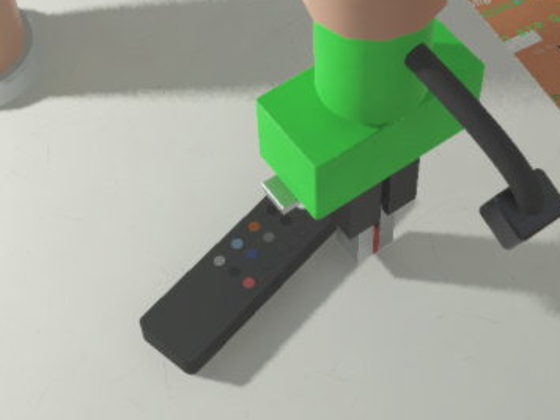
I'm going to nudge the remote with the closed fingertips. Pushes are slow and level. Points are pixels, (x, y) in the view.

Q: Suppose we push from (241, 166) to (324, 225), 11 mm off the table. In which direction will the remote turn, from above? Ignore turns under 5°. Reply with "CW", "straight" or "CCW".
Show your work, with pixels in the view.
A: In the view, it goes mostly right.
The center of mass is at (256, 257).
The push's line passes above the center of mass.
Pushing right, above the center of mass, turns it clockwise.
Answer: CW
